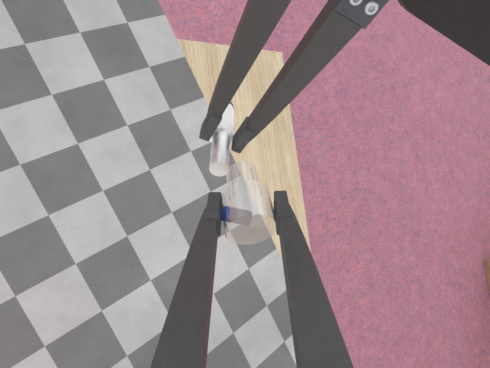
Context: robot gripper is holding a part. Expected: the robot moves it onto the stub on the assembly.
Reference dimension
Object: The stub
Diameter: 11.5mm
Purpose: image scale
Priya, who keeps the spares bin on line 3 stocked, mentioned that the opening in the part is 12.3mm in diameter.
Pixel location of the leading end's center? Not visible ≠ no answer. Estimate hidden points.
(241, 172)
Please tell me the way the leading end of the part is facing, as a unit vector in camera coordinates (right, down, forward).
[-0.13, -0.75, 0.65]
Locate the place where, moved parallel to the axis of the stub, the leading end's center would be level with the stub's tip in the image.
(241, 169)
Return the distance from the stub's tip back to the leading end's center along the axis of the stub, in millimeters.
2.4 mm
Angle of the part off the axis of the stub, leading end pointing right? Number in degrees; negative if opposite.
-7
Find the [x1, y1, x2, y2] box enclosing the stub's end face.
[209, 161, 228, 176]
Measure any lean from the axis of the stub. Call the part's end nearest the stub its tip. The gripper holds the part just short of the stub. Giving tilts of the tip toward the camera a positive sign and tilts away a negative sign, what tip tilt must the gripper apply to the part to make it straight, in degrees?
-3°
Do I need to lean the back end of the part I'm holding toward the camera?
Yes.
